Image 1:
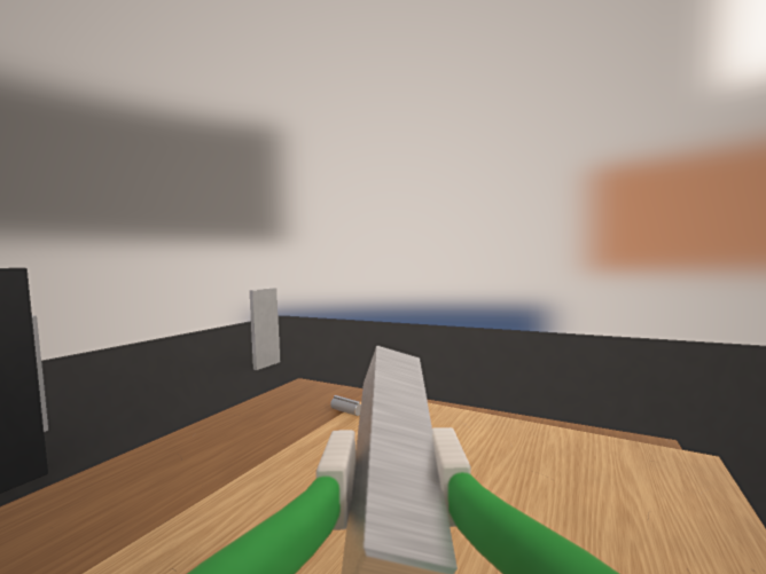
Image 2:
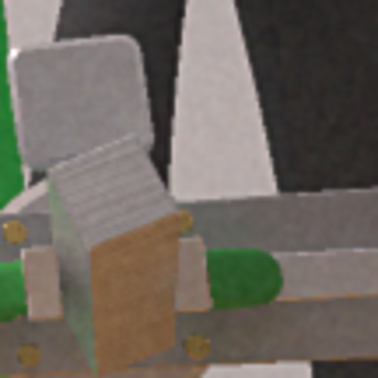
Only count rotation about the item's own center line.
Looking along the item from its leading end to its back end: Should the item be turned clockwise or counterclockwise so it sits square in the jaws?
clockwise
